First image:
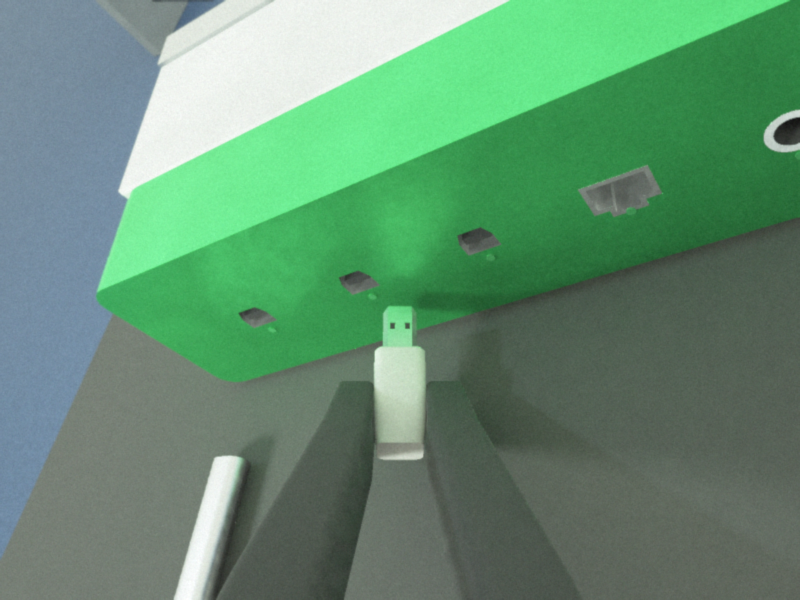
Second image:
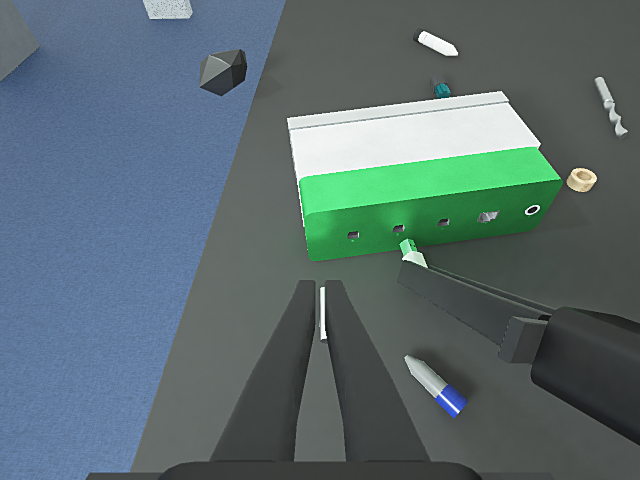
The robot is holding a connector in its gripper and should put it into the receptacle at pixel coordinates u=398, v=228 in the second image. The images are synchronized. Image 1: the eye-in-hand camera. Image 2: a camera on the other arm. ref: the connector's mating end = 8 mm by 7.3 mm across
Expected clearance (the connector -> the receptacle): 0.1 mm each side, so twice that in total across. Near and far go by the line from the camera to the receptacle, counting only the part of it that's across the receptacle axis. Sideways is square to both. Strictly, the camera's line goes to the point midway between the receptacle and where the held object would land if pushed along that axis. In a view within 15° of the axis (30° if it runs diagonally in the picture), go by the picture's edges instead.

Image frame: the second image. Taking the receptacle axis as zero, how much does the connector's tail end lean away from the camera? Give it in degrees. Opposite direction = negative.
3

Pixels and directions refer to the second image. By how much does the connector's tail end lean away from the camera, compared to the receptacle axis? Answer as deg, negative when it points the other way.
3

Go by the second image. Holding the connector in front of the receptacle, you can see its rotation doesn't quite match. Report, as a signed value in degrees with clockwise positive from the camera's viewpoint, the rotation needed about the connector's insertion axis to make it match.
-33 degrees

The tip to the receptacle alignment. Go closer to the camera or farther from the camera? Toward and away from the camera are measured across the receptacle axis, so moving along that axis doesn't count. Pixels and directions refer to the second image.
closer

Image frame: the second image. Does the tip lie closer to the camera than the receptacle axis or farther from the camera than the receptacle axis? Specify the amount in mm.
farther, 11.8 mm

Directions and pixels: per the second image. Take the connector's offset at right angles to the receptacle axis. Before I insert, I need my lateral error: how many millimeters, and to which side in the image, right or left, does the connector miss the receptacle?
2.2 mm, right

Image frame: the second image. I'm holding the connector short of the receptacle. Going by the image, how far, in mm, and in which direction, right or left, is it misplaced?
2.2 mm, right

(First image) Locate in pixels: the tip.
(399, 313)

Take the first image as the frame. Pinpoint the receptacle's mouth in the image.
(357, 282)

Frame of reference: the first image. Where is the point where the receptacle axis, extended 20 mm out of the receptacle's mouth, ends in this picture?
(350, 353)

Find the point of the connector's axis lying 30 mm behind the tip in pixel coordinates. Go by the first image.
(399, 427)

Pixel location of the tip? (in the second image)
(406, 242)

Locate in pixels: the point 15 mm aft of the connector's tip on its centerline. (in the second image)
(413, 259)

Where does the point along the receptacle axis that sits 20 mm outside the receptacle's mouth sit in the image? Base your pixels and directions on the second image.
(406, 251)

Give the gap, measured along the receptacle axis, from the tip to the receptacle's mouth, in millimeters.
4.9 mm

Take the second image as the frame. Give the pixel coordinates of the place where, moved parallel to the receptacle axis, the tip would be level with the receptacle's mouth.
(404, 236)

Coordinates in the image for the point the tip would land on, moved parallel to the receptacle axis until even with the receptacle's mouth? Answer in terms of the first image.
(401, 297)
